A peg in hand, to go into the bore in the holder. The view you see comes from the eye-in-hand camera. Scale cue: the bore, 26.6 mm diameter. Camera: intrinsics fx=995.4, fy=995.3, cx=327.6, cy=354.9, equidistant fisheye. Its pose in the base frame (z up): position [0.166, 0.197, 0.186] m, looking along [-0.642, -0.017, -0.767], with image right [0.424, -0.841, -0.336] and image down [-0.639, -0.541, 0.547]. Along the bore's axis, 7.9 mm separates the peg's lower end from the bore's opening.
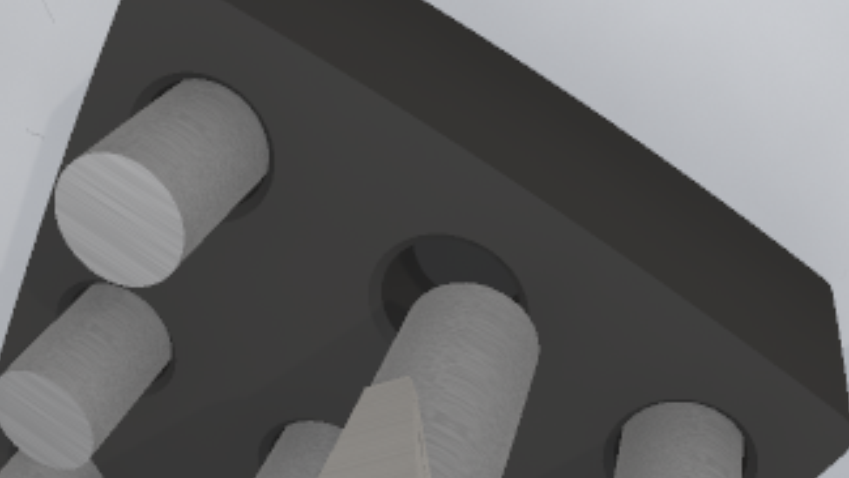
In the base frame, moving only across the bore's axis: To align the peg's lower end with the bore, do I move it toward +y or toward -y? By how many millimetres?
6 mm +y
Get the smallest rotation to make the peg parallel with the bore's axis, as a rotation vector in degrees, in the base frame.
[0, 0, 0]
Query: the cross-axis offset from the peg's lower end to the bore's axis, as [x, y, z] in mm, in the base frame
[-2.0, 6.2, 0.0]
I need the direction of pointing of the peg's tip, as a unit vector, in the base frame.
[0.00, 0.00, -1.00]
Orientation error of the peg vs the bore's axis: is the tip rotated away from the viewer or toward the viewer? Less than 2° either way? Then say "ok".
ok
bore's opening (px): [447, 308]
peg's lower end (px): [471, 342]
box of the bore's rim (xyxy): [378, 243, 517, 368]
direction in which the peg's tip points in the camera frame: [0.33, -0.55, 0.76]
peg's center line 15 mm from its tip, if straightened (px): [450, 391]
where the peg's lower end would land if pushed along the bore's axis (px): [480, 319]
